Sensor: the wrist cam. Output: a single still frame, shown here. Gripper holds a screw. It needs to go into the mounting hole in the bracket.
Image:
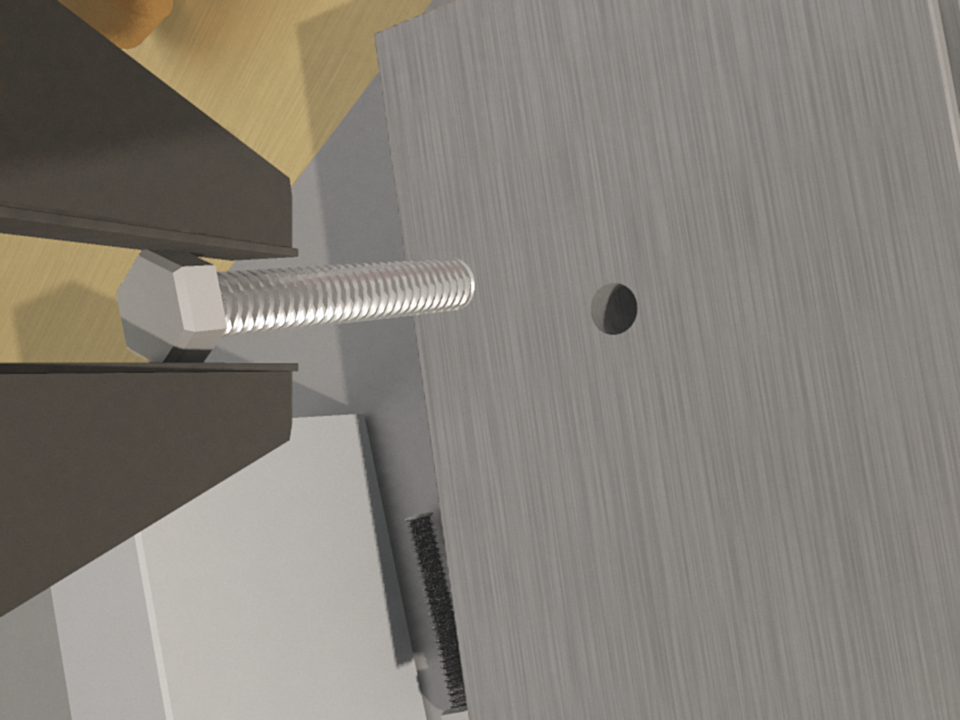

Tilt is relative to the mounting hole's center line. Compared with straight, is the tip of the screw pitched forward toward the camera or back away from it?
The tip is pitched forward toward the camera.

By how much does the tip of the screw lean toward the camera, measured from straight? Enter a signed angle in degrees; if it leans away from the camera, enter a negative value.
4°

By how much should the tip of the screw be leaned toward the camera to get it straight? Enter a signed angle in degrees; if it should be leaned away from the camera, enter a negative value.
-4°

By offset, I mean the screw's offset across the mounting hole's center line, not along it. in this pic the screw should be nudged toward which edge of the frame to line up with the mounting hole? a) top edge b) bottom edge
b

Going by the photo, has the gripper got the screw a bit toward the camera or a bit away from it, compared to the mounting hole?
A bit toward the camera, 2 mm.

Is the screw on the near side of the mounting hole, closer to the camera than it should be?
Yes

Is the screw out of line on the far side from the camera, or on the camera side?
On the camera side, 2 mm.

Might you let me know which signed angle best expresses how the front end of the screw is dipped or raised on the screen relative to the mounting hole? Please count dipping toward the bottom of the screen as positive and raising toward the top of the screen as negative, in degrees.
-7°

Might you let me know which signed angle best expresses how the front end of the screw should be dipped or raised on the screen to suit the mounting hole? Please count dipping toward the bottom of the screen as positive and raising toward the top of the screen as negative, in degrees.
+7°

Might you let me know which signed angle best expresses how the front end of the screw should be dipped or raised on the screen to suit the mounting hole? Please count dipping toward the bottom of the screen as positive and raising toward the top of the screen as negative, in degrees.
+7°
